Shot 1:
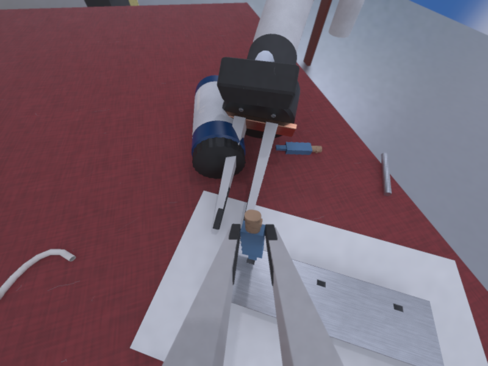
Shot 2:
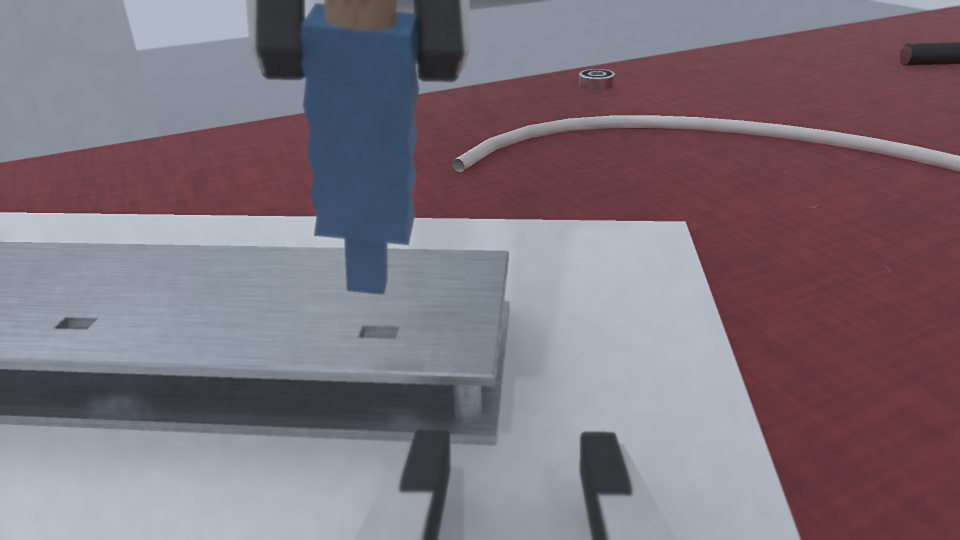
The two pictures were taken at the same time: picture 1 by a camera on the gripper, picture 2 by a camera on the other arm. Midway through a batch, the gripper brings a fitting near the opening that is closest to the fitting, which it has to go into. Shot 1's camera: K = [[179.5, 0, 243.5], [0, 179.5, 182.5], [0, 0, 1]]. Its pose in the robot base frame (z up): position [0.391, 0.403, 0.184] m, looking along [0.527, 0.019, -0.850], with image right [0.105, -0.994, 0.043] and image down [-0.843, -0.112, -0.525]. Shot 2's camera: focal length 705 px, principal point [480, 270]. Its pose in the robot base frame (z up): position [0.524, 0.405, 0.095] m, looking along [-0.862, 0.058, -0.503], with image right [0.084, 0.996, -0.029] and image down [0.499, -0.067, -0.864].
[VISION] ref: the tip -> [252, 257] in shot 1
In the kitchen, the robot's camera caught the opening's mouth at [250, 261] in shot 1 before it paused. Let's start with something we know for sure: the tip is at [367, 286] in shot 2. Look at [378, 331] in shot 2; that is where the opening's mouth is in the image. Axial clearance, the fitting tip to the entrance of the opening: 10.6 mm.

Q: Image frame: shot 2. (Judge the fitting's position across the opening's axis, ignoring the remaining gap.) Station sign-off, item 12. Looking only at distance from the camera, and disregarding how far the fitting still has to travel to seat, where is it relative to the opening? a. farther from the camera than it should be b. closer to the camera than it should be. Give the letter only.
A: b
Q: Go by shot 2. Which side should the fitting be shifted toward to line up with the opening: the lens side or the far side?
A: the far side
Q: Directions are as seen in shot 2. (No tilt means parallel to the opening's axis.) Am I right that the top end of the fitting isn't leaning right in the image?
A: No
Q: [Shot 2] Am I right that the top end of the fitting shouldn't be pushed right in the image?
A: Yes
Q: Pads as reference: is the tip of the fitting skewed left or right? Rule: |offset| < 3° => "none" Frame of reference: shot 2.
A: none
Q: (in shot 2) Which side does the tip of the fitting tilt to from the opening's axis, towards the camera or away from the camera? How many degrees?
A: 11.3° away
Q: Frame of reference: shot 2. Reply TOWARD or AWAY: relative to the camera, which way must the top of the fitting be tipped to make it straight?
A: AWAY
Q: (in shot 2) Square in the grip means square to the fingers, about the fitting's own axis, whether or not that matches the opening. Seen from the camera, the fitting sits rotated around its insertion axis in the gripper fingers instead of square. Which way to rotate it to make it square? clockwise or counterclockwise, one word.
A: counterclockwise
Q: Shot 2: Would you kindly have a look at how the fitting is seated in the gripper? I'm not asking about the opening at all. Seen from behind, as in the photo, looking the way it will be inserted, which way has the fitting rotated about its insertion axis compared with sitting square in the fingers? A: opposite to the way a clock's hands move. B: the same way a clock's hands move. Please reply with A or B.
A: B
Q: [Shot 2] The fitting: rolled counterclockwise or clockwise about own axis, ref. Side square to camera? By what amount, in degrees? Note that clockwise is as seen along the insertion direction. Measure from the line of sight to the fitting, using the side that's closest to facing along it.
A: 10.8° clockwise
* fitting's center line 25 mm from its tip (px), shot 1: [252, 244]
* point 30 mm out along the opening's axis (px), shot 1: [253, 254]
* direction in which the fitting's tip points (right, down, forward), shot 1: [0.04, 0.68, 0.73]
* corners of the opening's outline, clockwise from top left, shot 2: [363, 325], [398, 325], [394, 338], [358, 337]
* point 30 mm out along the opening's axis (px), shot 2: [360, 181]
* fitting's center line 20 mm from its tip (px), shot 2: [365, 192]
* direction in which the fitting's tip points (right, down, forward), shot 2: [-0.09, 0.76, 0.65]
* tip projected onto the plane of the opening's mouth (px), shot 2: [373, 335]
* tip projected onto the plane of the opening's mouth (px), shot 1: [251, 259]
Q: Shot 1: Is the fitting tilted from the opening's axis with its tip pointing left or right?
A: right
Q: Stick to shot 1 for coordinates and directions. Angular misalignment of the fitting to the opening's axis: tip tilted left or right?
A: right
